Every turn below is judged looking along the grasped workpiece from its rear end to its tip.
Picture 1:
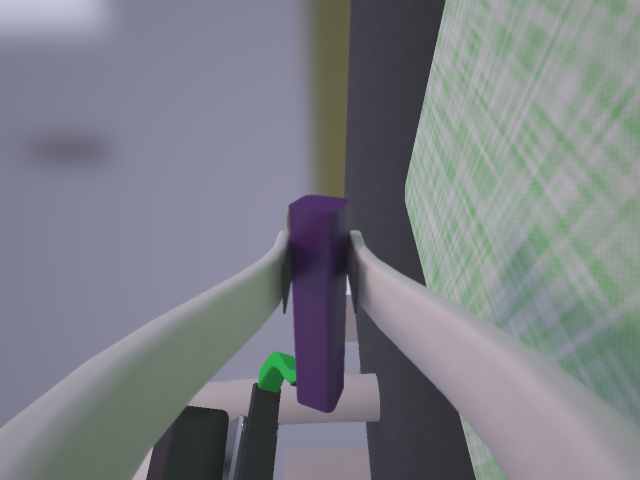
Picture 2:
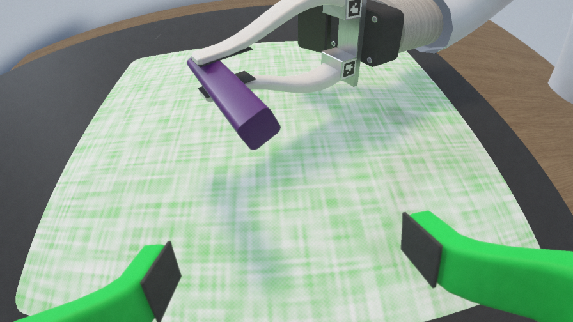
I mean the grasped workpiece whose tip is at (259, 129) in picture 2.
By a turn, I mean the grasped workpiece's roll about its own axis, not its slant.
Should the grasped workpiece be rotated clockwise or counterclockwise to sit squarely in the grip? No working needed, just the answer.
Counterclockwise
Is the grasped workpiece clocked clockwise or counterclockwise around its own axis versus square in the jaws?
Clockwise
